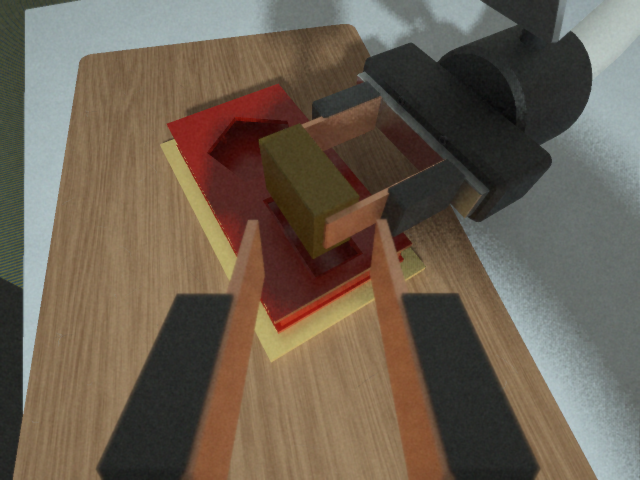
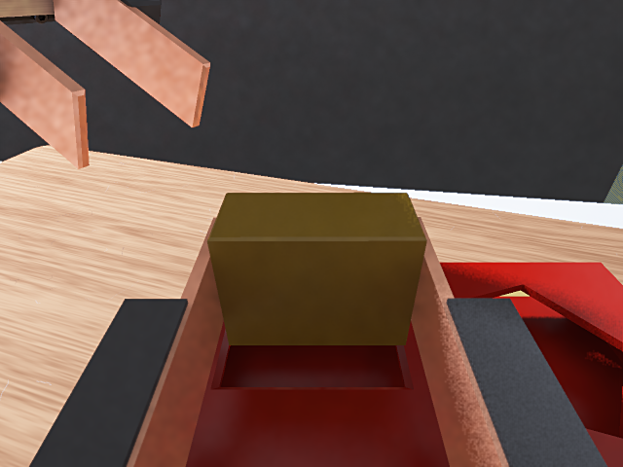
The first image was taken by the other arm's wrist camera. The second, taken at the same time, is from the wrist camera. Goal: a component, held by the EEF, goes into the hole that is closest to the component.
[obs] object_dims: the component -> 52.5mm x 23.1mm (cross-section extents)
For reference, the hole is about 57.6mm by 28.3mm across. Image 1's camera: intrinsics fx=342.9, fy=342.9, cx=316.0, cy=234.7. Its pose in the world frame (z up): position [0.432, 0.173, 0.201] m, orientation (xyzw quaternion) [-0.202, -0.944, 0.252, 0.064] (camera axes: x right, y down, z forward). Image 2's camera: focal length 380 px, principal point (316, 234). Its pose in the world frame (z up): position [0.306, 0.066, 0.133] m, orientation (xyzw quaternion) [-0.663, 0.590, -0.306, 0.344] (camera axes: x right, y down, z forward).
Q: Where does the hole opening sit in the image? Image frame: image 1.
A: (310, 225)
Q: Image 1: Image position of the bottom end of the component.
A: (306, 213)
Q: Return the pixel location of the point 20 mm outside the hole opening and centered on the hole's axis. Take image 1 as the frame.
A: (310, 206)
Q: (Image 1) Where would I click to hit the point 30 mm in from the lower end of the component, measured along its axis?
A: (306, 179)
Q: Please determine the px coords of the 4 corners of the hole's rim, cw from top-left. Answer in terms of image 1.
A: (266, 201), (306, 182), (358, 252), (315, 276)
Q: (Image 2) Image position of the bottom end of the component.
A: (317, 317)
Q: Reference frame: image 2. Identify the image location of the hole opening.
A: (312, 346)
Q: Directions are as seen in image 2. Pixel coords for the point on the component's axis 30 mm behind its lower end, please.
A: (317, 243)
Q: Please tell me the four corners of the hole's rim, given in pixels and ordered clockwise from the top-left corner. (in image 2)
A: (234, 314), (391, 315), (406, 383), (218, 383)
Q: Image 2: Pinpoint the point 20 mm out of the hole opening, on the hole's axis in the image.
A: (312, 304)
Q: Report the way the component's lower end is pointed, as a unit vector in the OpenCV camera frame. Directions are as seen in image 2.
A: [0.00, 0.81, 0.58]
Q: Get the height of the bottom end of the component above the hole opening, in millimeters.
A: 12.0 mm
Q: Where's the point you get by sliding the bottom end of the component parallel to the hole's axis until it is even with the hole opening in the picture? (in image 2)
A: (317, 341)
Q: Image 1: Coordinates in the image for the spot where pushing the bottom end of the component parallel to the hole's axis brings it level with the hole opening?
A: (306, 225)
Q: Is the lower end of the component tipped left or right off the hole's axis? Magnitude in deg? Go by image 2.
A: 0 degrees
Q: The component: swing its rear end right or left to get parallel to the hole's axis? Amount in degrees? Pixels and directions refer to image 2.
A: 0 degrees
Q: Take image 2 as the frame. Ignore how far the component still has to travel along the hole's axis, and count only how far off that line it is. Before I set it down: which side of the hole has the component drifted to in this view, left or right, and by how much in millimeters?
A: Right, 1.5 millimeters
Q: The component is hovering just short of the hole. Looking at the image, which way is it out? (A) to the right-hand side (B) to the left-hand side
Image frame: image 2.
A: A
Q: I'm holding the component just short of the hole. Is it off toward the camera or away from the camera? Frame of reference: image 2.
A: It's off away from the camera.
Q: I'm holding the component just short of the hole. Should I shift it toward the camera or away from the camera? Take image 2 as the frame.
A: I should shift it toward the camera.
